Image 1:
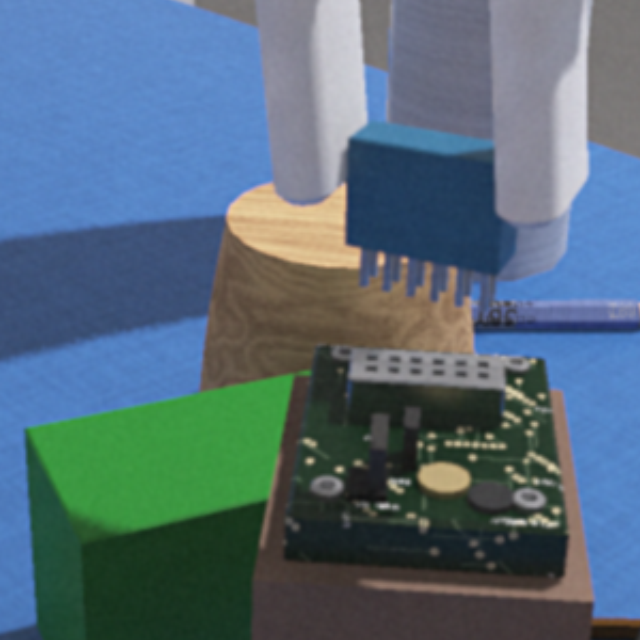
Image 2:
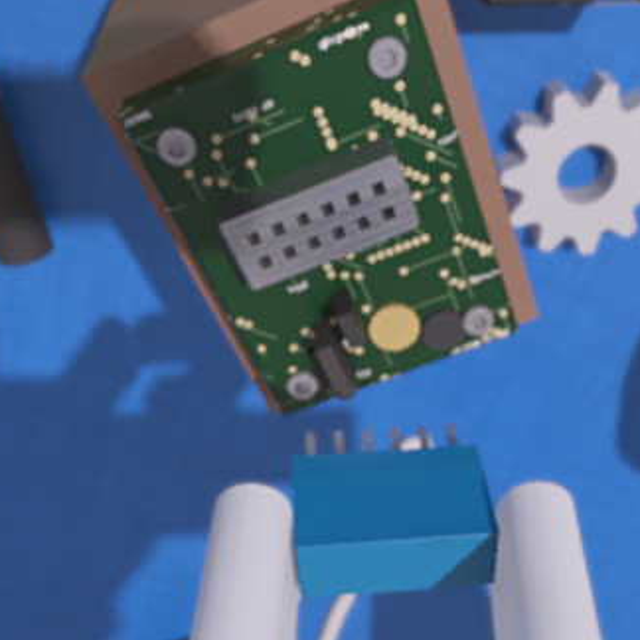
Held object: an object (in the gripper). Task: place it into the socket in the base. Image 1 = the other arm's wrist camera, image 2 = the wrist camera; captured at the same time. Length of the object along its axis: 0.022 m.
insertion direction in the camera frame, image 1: [-0.04, 0.92, 0.40]
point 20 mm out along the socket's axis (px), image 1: (435, 250)
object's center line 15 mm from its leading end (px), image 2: (391, 522)
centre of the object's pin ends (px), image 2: (380, 442)
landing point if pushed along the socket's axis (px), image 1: (418, 430)
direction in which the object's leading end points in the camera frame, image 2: [-0.10, -0.68, 0.73]
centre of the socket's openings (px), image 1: (427, 366)
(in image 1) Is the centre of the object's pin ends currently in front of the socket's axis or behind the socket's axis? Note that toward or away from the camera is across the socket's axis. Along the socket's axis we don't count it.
in front
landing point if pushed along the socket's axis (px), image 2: (366, 348)
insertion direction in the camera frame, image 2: [-0.10, -0.68, 0.73]
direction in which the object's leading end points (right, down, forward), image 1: [-0.04, 0.92, 0.40]
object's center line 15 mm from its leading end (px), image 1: (432, 192)
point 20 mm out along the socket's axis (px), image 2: (328, 305)
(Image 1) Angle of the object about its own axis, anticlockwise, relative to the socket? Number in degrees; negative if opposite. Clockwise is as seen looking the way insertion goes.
-20
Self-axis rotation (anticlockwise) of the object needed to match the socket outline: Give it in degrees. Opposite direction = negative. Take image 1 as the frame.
20
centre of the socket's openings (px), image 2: (320, 227)
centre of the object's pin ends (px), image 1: (427, 292)
